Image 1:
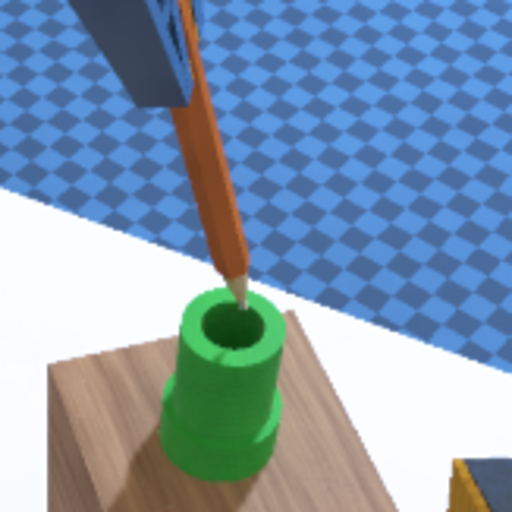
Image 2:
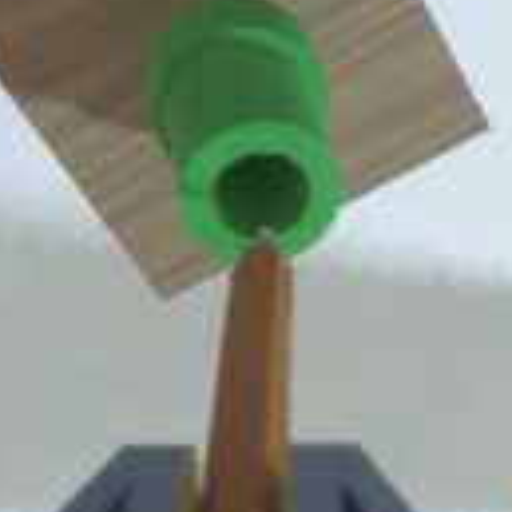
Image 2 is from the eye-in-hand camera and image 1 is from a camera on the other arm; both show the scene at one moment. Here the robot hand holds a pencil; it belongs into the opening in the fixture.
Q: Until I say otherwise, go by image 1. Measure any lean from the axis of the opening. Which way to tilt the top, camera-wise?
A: Away from the camera.
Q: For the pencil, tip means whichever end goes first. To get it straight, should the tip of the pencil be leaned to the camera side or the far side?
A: Lean it 8° to the camera side.
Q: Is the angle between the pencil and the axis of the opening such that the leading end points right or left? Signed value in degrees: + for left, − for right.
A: -14
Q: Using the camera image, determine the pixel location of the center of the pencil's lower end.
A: [244, 308]
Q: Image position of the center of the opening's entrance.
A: [232, 325]
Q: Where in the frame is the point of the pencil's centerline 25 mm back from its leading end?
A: [222, 228]
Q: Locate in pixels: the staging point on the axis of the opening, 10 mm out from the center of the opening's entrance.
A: [237, 290]
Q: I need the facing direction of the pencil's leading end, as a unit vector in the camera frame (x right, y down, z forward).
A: [0.26, 0.55, 0.79]
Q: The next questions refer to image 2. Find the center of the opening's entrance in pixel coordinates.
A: [261, 196]
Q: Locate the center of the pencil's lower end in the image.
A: [266, 230]
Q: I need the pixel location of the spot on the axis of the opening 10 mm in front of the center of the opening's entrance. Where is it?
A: [271, 239]
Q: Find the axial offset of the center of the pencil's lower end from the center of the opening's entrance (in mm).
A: 5.4
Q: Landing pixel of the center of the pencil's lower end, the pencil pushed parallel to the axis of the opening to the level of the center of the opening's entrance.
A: [260, 207]
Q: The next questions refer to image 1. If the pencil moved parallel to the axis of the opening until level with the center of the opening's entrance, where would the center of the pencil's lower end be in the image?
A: [241, 327]
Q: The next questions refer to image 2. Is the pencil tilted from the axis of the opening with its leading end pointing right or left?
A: Right
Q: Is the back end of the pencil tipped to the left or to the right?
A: left
